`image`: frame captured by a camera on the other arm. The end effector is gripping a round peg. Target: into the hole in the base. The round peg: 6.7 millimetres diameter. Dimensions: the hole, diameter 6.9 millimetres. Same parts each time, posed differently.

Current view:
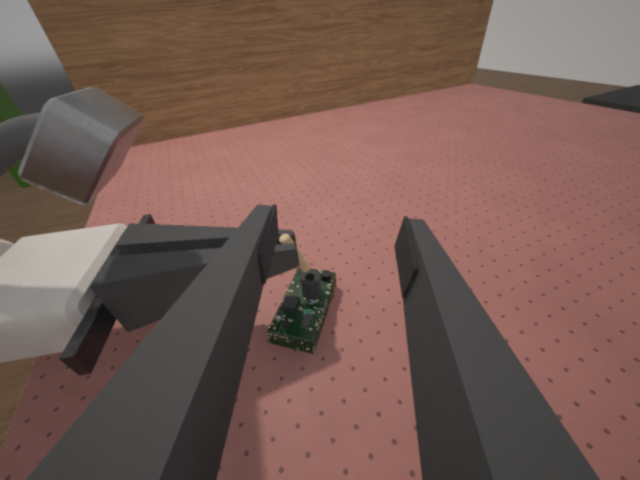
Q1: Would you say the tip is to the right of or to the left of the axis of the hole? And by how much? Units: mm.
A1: 2 mm left
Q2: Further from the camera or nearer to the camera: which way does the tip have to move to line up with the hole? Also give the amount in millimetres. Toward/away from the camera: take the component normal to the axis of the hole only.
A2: 0 mm
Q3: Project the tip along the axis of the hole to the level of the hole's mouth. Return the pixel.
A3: (307, 277)
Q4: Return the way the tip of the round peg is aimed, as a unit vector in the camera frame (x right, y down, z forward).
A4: [0.38, 0.65, 0.66]

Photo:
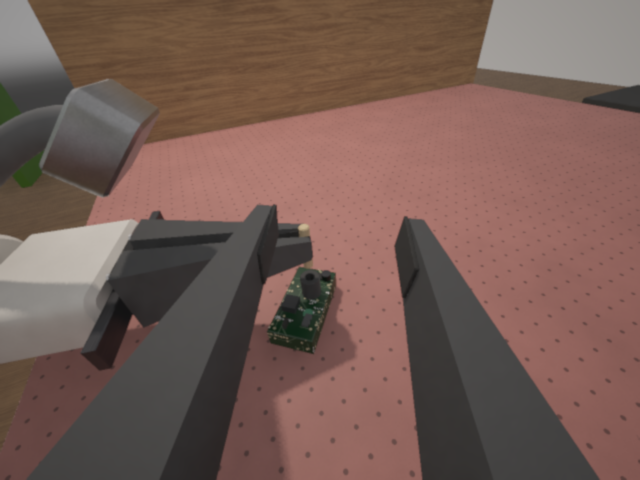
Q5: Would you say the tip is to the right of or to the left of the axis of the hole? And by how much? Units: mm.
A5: 0 mm
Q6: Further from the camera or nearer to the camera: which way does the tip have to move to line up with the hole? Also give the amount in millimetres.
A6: 0 mm
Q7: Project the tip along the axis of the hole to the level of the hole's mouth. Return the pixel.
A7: (309, 276)
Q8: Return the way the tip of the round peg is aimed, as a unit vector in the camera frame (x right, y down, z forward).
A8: [0.06, 0.79, 0.62]

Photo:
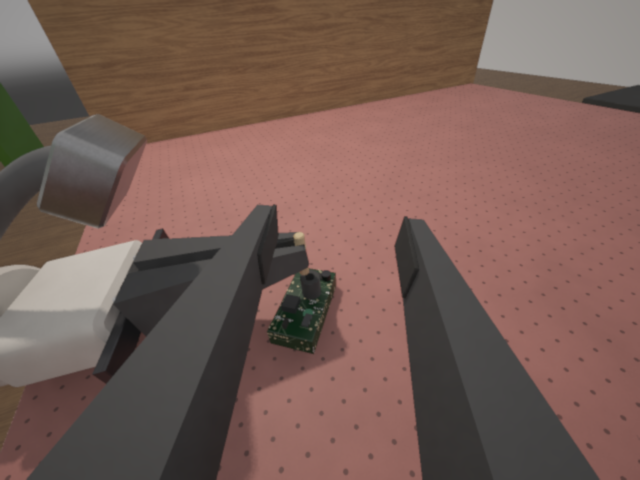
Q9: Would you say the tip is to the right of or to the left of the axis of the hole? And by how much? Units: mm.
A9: 3 mm left
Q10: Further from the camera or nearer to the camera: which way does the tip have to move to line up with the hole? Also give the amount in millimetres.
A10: 0 mm
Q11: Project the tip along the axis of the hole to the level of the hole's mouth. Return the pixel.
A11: (305, 277)
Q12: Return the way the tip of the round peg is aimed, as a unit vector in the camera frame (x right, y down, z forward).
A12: [0.07, 0.77, 0.63]

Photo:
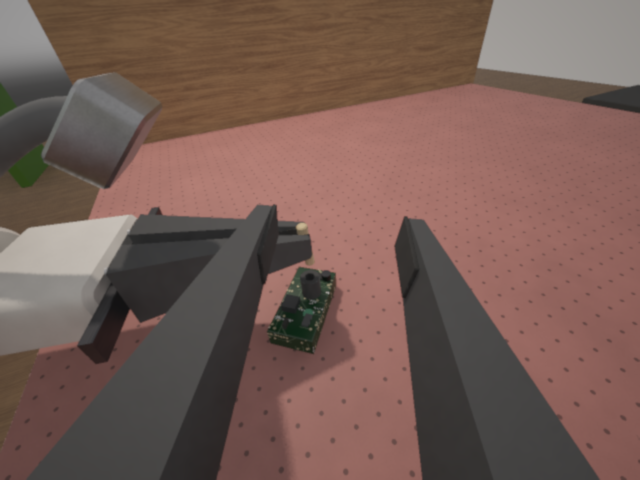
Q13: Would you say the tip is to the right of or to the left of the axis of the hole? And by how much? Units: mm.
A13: 1 mm right
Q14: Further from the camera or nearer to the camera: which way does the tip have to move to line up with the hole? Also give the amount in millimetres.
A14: 2 mm nearer
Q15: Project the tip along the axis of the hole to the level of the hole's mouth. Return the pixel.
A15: (311, 274)
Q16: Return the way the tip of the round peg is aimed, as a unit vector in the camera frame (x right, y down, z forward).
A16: [0.14, 0.75, 0.65]
